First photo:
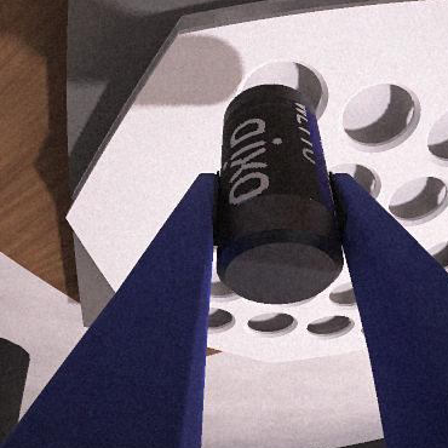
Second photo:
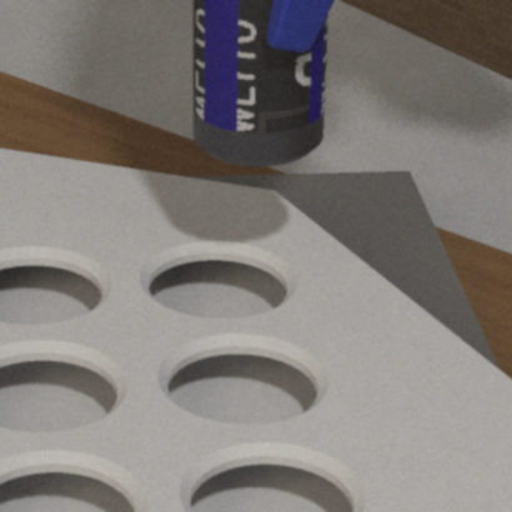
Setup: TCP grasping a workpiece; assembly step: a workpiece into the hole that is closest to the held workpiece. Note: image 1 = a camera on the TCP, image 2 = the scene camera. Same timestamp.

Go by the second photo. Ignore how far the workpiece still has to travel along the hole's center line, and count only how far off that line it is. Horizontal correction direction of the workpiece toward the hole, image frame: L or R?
L

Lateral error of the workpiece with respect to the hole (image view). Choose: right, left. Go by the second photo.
Right

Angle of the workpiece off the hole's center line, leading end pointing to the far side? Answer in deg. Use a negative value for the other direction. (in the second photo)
-2

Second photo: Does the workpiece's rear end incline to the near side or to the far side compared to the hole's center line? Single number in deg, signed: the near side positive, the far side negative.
-2

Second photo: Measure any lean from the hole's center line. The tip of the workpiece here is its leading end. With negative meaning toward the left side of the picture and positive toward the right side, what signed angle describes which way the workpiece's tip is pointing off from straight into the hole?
+2°

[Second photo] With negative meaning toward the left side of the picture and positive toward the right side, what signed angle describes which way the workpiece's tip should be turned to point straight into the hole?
-2°

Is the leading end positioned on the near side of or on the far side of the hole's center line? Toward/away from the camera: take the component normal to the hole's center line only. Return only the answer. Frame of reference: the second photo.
Far side

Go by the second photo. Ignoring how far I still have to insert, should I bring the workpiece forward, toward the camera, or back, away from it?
I should bring it forward.

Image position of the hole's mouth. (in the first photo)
[282, 100]

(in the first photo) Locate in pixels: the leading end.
[269, 119]

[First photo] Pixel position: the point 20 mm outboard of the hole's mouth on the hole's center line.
[289, 132]

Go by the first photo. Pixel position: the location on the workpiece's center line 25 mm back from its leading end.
[273, 175]

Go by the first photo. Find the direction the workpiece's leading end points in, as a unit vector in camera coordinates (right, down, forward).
[0.00, -0.70, 0.72]

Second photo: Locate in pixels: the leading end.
[257, 143]

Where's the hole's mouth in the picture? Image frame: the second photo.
[218, 278]

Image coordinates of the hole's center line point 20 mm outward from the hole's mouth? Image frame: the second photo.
[221, 197]

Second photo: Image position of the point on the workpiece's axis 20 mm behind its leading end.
[259, 56]

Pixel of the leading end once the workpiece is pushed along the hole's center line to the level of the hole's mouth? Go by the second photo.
[251, 255]

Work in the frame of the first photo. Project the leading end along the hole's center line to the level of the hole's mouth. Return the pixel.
[262, 75]

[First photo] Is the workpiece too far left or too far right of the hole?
left

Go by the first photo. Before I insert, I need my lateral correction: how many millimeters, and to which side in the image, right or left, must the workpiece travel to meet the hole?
5.5 mm, right
